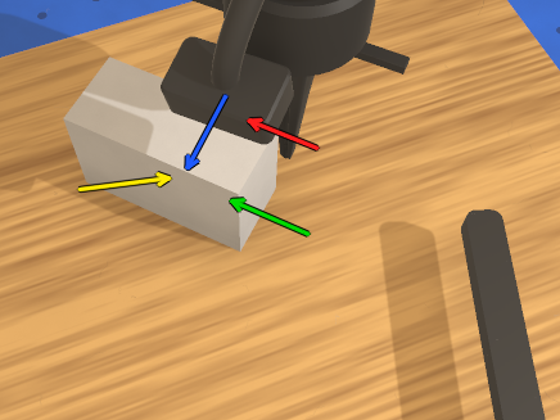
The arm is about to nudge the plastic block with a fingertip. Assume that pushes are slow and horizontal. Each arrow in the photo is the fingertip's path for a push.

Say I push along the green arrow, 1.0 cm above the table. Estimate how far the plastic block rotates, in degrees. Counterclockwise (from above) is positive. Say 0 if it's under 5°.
0
